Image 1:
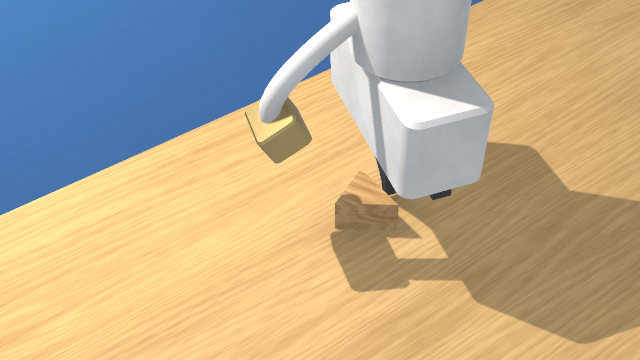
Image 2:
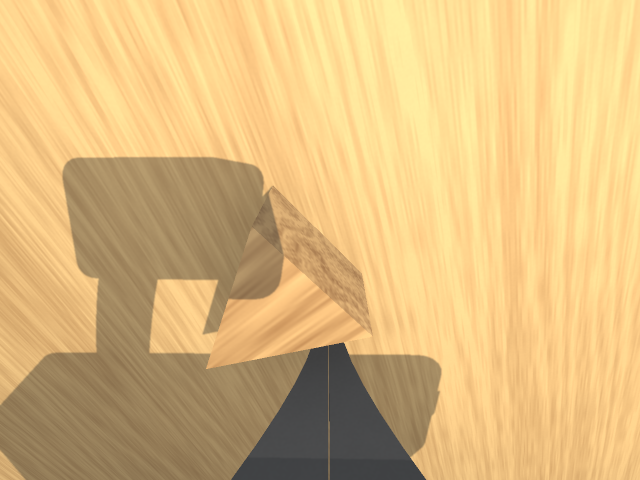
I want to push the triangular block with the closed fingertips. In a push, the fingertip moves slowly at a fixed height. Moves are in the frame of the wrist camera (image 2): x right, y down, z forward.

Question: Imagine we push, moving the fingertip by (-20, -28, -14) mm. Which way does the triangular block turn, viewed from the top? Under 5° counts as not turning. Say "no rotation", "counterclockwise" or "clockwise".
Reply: clockwise

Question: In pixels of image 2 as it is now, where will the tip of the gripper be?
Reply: (261, 260)

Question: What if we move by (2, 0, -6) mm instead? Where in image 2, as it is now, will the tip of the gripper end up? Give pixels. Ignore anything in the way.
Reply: (334, 349)

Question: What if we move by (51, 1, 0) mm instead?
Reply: (481, 346)

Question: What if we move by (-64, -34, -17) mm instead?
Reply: (101, 241)
